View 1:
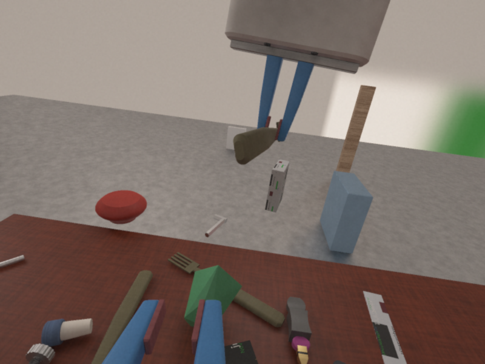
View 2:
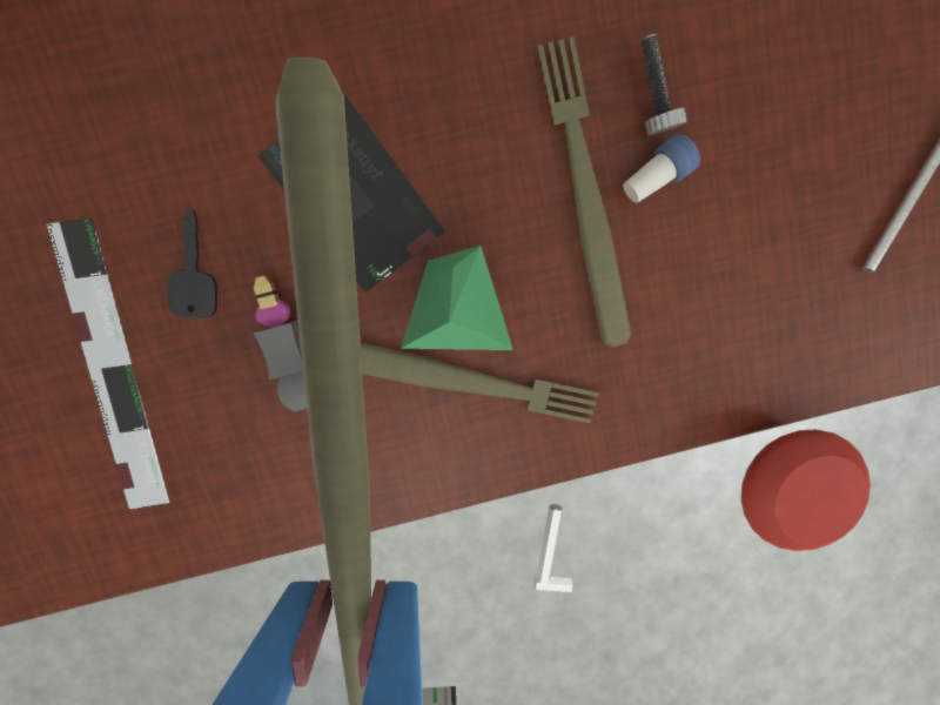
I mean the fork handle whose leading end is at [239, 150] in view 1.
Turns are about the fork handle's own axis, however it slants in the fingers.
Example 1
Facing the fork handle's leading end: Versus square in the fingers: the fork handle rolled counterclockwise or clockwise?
Counterclockwise
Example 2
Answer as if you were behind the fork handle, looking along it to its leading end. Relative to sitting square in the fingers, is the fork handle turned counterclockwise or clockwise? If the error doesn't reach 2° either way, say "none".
Clockwise
